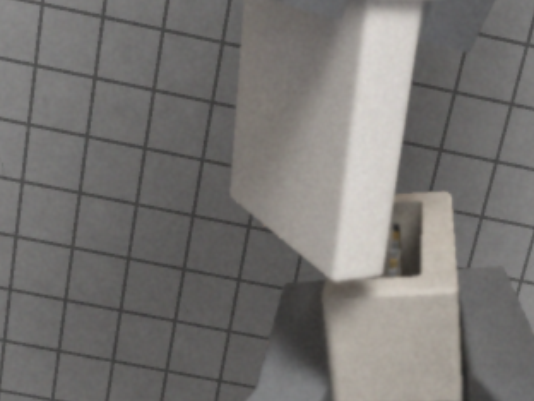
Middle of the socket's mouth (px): [393, 236]
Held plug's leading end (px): [300, 234]
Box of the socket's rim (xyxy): [358, 200, 422, 279]
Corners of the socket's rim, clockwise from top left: [370, 203], [422, 200], [421, 276], [358, 279]
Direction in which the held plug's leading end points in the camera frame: [-0.11, 0.89, 0.45]
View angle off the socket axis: 70°
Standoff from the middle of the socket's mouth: 3.6 mm
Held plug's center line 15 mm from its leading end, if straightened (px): [283, 67]
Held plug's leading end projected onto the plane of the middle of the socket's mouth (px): [304, 271]
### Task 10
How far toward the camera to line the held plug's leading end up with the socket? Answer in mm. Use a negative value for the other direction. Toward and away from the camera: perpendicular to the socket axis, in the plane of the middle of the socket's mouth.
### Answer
-7.1
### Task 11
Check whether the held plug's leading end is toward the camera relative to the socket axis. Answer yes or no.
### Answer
Yes
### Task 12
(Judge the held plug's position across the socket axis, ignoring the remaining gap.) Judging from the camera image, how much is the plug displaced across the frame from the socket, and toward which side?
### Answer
8.7 mm toward the left
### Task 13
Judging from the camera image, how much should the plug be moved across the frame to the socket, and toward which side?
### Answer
8.7 mm toward the right
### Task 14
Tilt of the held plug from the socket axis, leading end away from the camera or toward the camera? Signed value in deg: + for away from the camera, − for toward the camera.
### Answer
2
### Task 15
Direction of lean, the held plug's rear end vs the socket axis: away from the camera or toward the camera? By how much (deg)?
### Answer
Toward, 2°
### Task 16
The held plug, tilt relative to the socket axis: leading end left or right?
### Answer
Left
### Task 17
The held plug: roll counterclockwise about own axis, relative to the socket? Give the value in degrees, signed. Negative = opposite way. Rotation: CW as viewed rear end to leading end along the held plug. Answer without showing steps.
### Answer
35
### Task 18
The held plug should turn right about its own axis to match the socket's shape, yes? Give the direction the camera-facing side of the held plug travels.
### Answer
No
